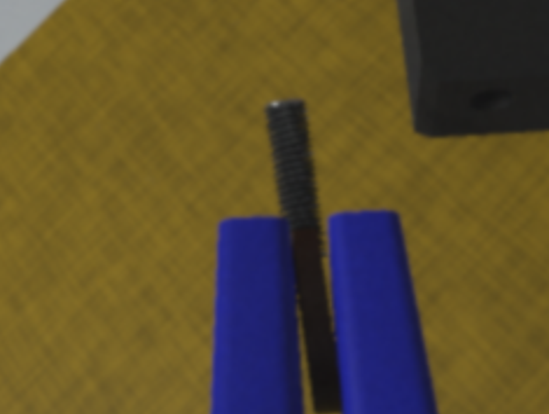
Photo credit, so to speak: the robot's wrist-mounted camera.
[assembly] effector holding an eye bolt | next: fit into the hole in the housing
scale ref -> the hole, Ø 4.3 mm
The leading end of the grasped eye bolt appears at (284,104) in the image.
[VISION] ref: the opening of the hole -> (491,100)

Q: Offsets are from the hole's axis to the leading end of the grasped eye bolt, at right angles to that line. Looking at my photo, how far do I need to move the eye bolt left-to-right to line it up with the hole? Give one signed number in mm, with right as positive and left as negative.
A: +18.4 mm
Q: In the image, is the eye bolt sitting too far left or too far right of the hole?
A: Left
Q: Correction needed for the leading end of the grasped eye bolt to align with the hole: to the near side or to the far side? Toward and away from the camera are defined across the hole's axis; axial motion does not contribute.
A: Far side
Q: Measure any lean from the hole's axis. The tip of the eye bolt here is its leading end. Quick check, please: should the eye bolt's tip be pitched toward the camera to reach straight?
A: No
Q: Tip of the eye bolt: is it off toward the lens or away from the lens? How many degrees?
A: Toward the lens, 17°
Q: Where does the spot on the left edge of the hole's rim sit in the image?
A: (468,102)
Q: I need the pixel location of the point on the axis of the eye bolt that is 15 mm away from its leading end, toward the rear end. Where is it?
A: (309,275)
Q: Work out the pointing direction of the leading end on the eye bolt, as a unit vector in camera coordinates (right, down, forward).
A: [-0.11, -0.95, 0.28]
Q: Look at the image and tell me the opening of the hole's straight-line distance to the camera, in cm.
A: 11.3 cm
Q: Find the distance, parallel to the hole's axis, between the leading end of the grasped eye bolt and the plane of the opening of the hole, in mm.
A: 2.5 mm
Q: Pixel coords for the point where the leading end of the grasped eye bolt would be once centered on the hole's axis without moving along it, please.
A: (495,124)
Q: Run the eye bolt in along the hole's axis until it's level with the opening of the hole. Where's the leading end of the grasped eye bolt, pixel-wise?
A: (283,79)
